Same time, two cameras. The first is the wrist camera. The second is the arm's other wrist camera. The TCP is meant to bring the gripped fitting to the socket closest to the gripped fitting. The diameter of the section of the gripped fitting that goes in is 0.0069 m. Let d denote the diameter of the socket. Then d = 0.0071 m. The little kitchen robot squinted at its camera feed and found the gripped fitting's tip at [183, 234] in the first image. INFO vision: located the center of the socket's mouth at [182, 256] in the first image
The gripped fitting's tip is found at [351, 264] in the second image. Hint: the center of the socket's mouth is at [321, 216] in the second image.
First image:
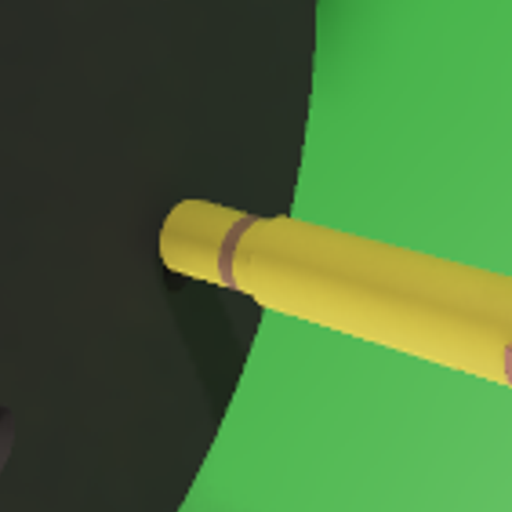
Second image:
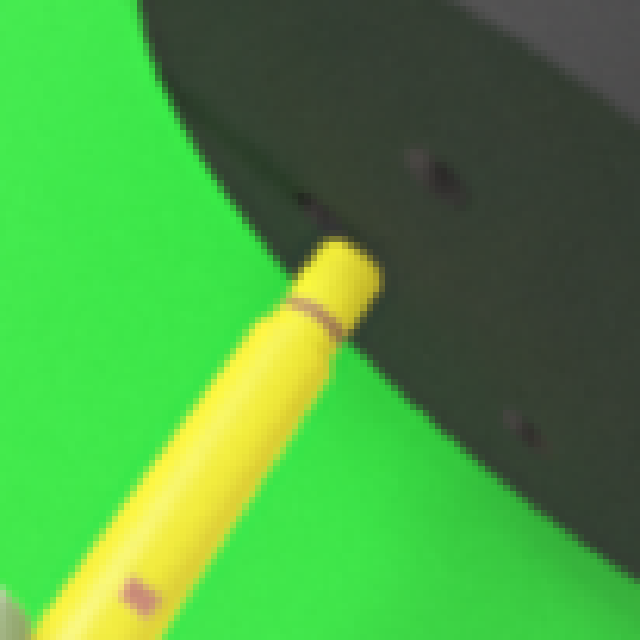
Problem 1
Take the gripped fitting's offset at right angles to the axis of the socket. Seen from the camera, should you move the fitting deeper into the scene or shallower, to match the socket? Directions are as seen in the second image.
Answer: Deeper

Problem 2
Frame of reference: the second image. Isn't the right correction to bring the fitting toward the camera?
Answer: No

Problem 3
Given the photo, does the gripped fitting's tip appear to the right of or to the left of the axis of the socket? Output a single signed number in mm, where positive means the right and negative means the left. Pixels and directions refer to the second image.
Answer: 6

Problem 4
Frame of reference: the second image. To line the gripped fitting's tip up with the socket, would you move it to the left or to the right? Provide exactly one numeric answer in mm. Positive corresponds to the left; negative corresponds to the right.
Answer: 6

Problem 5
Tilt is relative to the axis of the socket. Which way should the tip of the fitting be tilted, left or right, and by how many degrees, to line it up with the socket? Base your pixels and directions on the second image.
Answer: Right, 8 degrees

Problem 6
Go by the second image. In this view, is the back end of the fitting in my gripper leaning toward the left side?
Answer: No

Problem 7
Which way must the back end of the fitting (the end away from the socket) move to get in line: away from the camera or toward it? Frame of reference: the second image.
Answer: Away from the camera
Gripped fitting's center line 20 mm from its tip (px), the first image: [353, 284]
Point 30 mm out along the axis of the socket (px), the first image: [469, 328]
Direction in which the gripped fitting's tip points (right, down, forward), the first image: [-0.85, -0.14, 0.50]
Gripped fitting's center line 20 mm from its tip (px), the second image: [246, 418]
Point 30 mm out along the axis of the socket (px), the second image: [120, 423]
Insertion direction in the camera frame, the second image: [0.70, -0.66, 0.26]
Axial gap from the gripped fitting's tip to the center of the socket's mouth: 2 mm
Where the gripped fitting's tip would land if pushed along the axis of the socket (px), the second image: [366, 249]
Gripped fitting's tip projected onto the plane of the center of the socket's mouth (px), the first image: [162, 228]

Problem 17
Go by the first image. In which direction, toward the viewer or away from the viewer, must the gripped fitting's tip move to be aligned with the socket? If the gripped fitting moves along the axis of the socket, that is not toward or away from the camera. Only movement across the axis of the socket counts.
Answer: Away

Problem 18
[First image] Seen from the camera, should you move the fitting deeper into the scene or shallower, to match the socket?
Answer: Deeper
